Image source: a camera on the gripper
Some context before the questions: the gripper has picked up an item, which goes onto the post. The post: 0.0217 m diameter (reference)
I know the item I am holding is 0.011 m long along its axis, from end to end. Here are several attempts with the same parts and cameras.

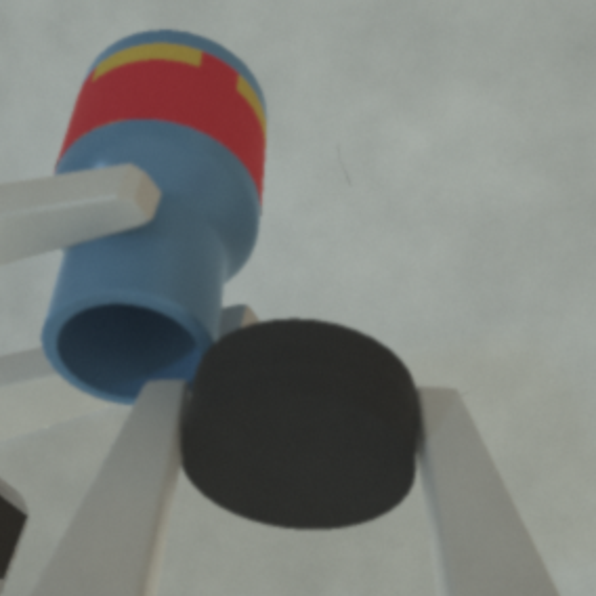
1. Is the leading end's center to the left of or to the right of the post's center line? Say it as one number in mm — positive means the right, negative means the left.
22.3
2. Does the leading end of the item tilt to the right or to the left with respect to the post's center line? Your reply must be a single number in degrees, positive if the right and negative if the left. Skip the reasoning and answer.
4
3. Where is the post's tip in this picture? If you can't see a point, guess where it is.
[128, 353]
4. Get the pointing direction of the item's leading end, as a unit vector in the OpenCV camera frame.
[0.10, -0.73, 0.68]

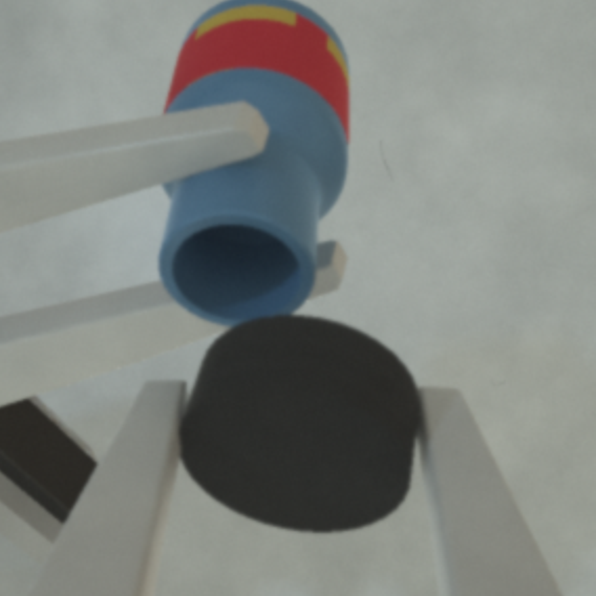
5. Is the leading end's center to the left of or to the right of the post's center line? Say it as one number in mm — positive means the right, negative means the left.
10.8
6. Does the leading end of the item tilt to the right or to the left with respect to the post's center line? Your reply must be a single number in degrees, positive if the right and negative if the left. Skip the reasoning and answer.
8
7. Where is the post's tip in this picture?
[236, 274]
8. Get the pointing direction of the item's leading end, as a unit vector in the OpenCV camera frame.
[0.18, -0.70, 0.69]

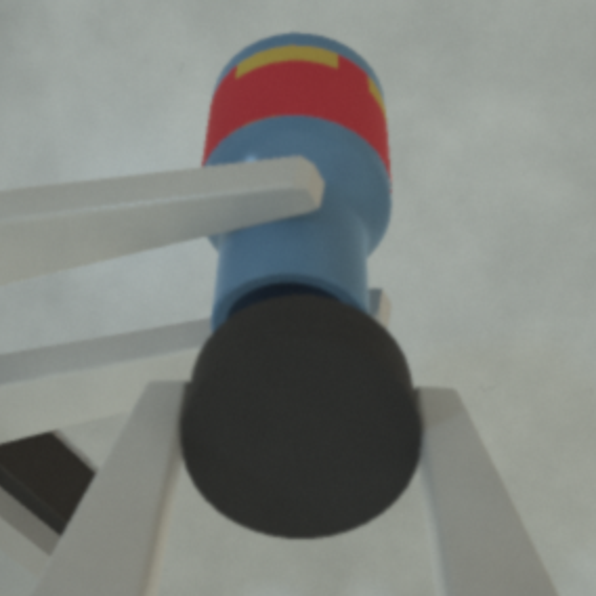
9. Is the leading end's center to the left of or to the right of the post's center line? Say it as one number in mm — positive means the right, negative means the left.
1.7
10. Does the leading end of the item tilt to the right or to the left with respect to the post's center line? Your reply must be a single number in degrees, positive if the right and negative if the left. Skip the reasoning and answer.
-1
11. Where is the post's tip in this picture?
[290, 329]
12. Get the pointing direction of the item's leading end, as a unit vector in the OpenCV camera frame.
[0.01, -0.46, 0.89]

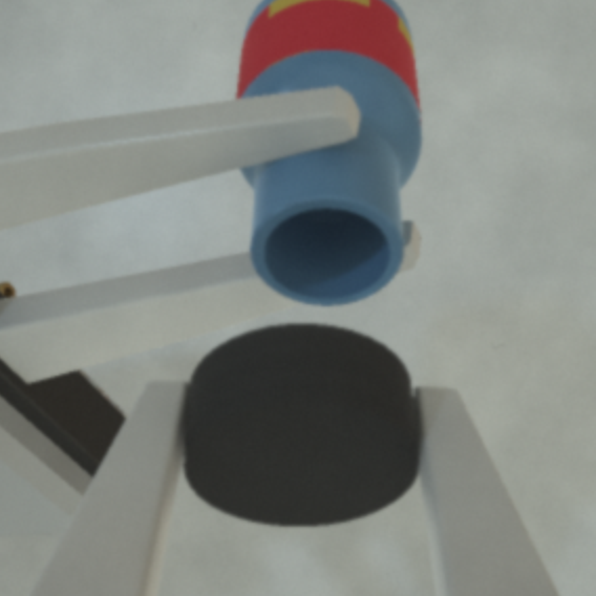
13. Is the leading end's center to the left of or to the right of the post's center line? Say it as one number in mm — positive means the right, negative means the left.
-3.3
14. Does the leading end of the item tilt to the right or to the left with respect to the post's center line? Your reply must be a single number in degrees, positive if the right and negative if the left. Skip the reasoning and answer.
-2
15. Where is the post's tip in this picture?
[326, 255]
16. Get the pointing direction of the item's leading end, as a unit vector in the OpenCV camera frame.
[-0.01, -0.77, 0.64]

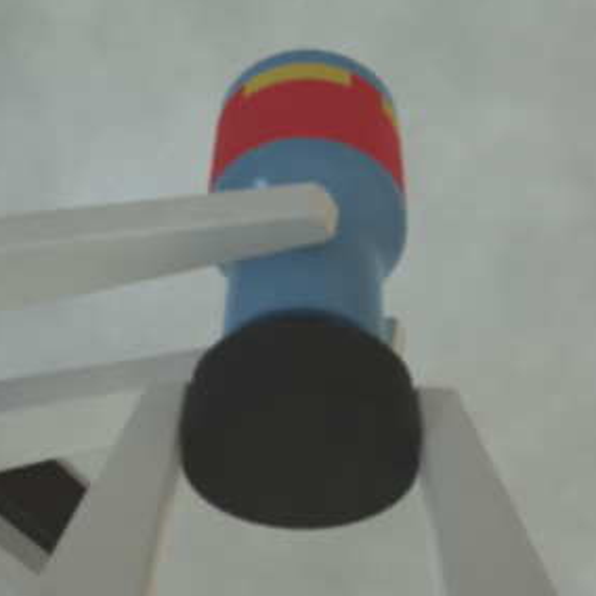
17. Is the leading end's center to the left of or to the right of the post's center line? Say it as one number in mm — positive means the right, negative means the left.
0.0
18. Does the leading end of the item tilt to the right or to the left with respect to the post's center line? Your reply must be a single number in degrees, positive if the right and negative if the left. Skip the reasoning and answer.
0
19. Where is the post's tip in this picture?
[302, 363]
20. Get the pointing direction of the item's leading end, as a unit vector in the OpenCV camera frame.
[0.03, -0.73, 0.68]

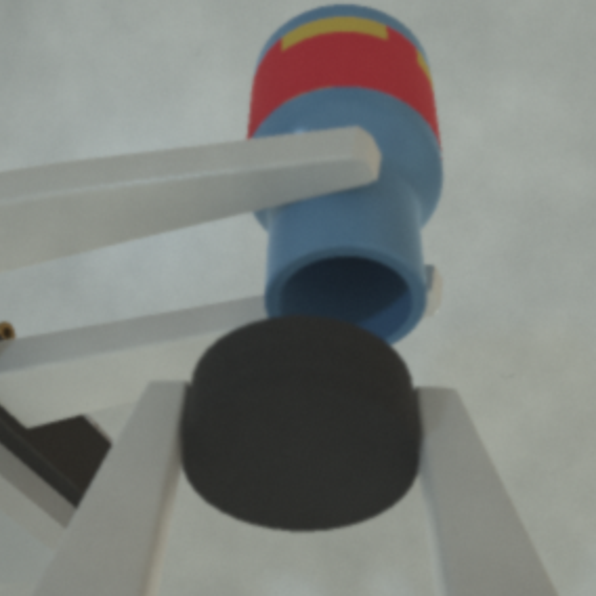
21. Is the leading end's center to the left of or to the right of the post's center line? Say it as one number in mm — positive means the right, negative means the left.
-5.6
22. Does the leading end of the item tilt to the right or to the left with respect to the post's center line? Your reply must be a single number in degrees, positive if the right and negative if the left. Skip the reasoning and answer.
0
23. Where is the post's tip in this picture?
[345, 304]
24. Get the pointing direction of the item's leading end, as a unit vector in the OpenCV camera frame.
[0.03, -0.71, 0.71]

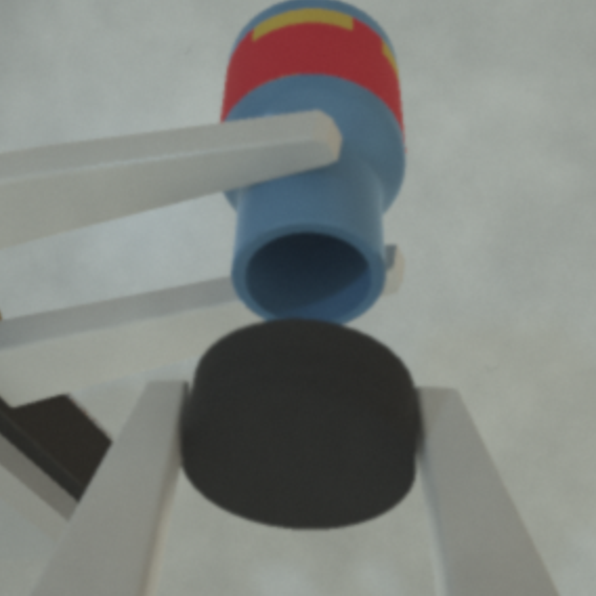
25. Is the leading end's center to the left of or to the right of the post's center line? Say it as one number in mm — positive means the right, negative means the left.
-0.3
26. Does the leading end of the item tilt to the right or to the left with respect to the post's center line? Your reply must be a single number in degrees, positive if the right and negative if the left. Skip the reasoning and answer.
3
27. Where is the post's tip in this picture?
[308, 279]
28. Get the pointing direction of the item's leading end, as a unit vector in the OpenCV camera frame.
[0.08, -0.73, 0.68]

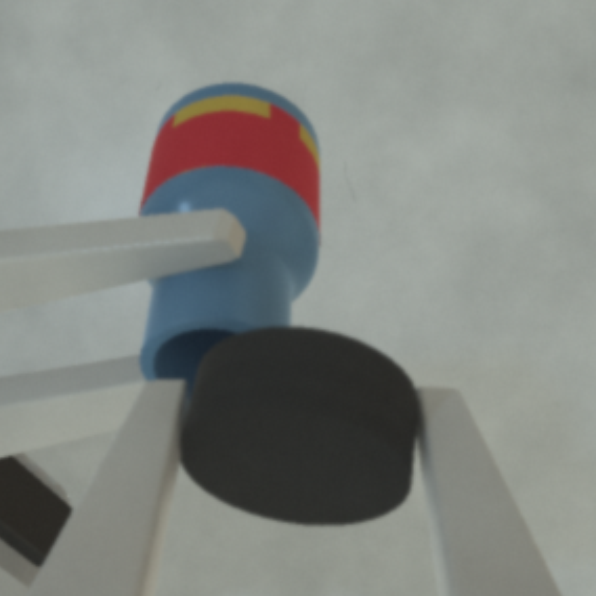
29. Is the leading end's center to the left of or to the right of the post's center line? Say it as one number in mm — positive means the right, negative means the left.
12.6
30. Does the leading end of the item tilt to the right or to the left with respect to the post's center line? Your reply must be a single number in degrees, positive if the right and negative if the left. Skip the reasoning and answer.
7
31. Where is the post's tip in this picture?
[214, 370]
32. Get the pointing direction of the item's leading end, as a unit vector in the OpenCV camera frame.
[0.15, -0.79, 0.60]
